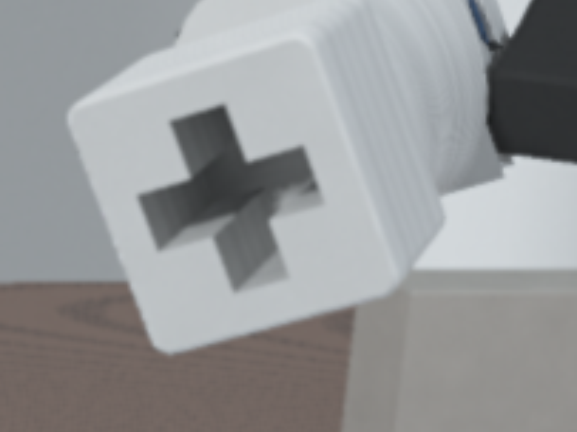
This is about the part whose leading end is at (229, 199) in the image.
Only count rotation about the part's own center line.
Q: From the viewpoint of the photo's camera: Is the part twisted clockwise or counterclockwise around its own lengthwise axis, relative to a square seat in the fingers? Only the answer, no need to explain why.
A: counterclockwise
